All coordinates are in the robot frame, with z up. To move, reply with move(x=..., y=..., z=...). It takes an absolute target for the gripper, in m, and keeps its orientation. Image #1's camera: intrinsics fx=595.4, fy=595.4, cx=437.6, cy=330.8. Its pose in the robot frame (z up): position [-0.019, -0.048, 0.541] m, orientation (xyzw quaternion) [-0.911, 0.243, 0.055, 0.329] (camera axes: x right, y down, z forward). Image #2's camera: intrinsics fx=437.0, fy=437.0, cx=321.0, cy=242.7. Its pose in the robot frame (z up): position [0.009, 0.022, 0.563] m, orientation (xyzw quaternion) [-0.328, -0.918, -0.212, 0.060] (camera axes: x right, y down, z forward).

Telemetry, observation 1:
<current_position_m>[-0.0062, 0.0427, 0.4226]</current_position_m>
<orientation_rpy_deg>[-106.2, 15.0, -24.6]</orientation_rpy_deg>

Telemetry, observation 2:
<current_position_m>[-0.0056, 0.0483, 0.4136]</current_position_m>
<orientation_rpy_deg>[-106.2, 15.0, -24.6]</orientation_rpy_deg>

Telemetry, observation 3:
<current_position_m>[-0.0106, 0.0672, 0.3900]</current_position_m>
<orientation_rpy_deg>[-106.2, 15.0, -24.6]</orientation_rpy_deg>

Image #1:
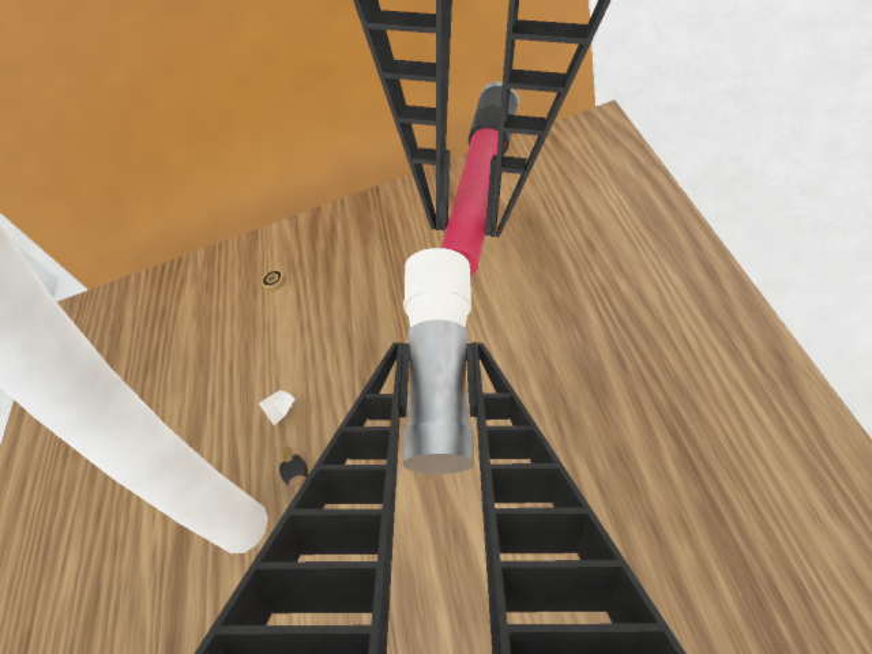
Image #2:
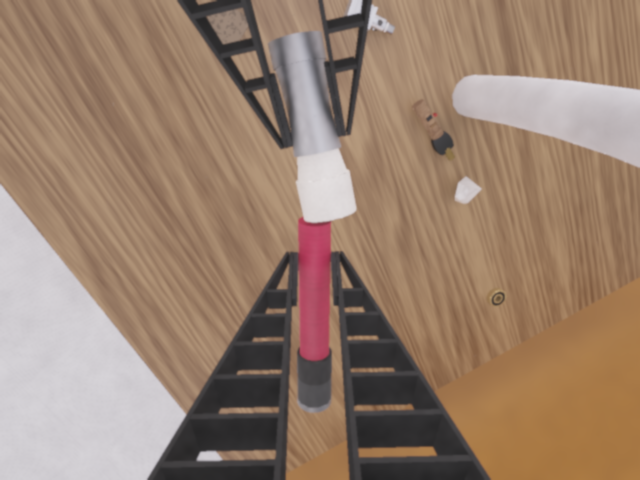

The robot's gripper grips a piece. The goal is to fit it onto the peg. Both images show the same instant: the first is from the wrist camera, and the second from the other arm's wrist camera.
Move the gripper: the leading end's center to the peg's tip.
move(x=-0.0039, y=0.0654, z=0.3885)
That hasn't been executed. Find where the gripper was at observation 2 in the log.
[-0.0056, 0.0483, 0.4136]
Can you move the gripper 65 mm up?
move(x=-0.0106, y=0.0672, z=0.4550)
